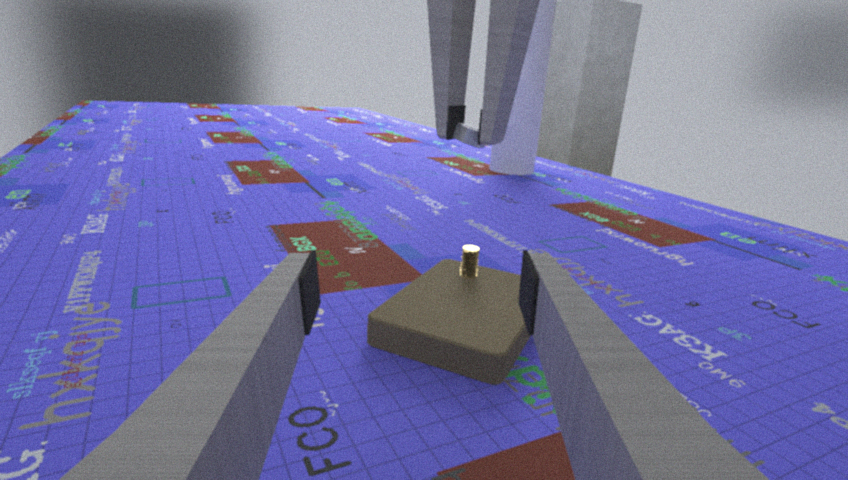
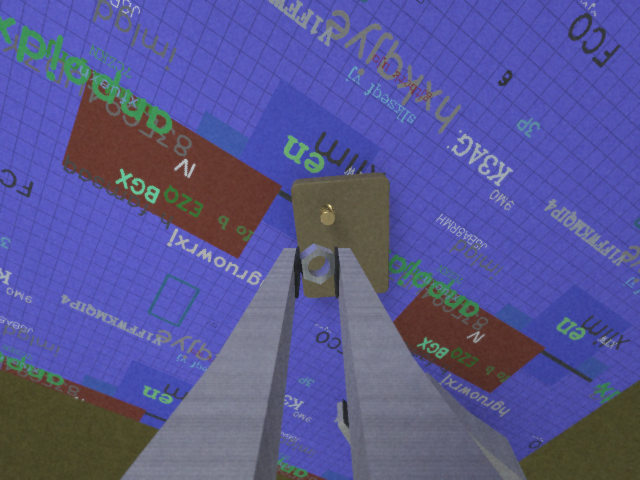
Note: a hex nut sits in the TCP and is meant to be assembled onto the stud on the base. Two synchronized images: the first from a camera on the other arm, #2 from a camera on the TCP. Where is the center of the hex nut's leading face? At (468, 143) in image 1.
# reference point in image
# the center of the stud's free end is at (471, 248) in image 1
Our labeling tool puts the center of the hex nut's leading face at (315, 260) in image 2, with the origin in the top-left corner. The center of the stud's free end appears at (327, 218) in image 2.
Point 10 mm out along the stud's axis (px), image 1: (473, 227)
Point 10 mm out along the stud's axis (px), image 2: (328, 225)
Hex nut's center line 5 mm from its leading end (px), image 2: (318, 264)
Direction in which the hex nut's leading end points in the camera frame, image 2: [-0.23, -0.28, 0.93]
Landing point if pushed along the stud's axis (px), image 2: (316, 219)
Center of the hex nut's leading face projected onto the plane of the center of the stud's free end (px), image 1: (459, 245)
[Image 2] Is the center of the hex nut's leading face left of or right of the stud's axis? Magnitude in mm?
Left, 6 mm
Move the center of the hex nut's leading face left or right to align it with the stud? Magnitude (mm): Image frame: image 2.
Right, 6 mm
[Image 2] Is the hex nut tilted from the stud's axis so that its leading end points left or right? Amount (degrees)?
Left, 13°
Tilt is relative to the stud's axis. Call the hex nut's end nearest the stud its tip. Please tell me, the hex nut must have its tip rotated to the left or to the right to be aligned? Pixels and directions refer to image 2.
To the right.
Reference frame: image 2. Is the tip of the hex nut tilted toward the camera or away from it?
away
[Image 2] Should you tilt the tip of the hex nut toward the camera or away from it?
toward
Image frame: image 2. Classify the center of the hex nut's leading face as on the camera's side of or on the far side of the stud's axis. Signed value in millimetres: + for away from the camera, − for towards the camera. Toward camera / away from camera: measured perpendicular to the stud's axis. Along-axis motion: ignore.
0
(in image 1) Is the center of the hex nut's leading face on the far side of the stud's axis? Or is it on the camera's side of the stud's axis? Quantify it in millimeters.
Far side, 2 mm
